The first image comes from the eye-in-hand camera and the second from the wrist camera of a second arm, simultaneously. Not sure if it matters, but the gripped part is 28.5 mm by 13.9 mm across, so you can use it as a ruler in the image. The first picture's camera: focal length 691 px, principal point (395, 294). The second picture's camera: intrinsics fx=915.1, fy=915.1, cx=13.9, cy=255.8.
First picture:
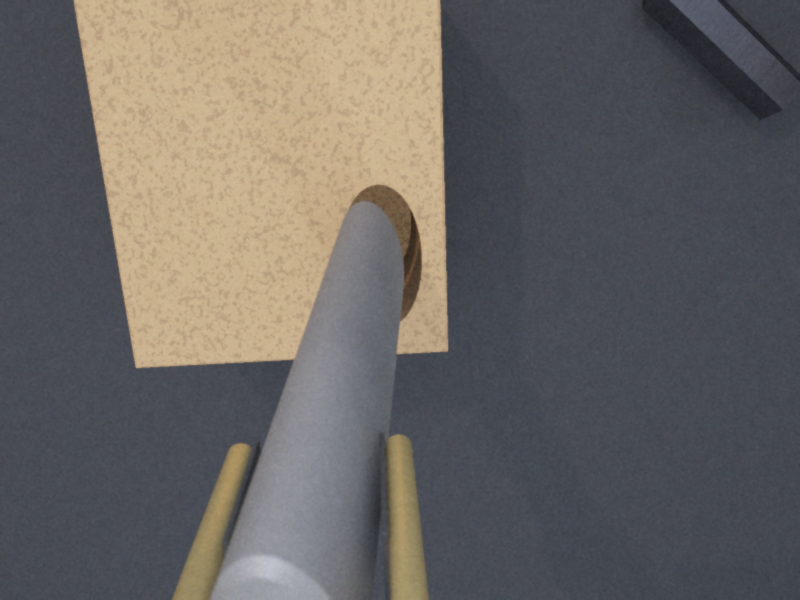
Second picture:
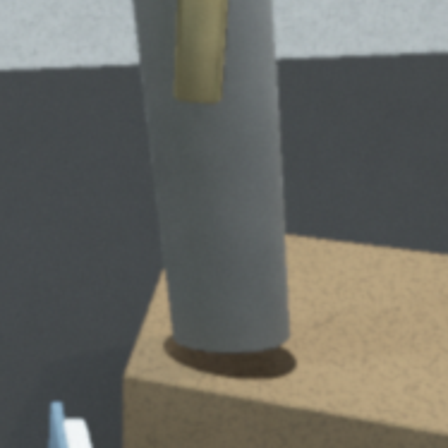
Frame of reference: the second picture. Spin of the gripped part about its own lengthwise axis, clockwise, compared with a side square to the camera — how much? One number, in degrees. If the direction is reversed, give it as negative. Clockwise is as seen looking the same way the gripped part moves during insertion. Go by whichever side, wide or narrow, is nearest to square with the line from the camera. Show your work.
Across its tip, its midline runs from (178, 339) to (284, 340)
Square to the camera, that would run from (178, 343) to (284, 336)
So it's rolled about 8° clockwise
Final answer: +8
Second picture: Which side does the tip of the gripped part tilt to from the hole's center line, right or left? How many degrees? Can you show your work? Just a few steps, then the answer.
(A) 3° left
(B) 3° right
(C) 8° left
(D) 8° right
Tip at (230, 340)
50 mm back along its center line: (214, 151)
If it were straight, that would be at (246, 161)
The difference has a component of 33.3 px left
At about 4.66 px/mm, that's 33.3 / 4.66 = 7.1 mm
Its rear end leans asin(7.1 / 50) = 8° that way, so its tip points right
Final answer: D
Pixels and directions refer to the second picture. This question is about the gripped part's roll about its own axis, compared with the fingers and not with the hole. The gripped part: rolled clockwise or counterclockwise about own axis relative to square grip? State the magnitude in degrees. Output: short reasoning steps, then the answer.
Across its tip, its midline runs from (178, 339) to (284, 340)
Square in the fingers, that would run from (179, 338) to (284, 342)
So it's rolled about 4° counterclockwise
Final answer: 4° counterclockwise
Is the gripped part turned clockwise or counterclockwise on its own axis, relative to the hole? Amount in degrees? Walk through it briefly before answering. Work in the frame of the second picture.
Across its tip, its midline runs from (178, 339) to (284, 340)
Matched to the hole, that would run from (179, 338) to (284, 342)
So it's rolled about 4° counterclockwise
Final answer: 4° counterclockwise
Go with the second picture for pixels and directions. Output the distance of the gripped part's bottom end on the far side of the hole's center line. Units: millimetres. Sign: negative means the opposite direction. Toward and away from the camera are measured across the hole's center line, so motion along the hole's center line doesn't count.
+2.1
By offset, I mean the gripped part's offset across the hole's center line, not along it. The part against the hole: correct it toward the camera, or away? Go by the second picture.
toward the camera
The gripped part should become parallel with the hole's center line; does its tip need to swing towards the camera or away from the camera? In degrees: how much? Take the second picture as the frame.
6° away
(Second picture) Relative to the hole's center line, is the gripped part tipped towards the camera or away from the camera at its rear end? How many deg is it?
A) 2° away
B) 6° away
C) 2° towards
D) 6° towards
B
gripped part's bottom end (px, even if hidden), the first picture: (371, 262)
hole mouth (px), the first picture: (381, 258)
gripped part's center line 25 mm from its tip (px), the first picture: (360, 316)
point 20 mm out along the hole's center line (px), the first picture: (382, 284)
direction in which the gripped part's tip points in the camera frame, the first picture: [0.05, -0.44, 0.89]
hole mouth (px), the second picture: (228, 353)
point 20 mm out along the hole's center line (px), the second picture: (234, 288)
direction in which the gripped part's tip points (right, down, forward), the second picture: [0.18, 0.88, 0.44]
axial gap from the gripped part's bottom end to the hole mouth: 2.6 mm
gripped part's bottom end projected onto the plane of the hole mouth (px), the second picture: (230, 348)
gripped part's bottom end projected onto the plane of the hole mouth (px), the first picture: (371, 259)
